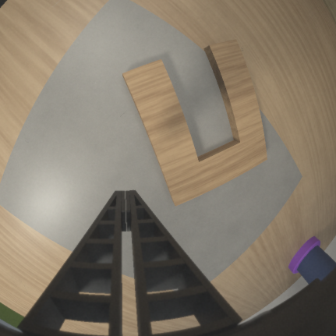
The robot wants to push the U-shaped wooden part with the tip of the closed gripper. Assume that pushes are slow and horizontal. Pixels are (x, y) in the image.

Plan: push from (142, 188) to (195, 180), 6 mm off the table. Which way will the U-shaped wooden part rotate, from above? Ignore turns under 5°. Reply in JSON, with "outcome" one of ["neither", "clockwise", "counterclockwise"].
{"outcome": "counterclockwise"}
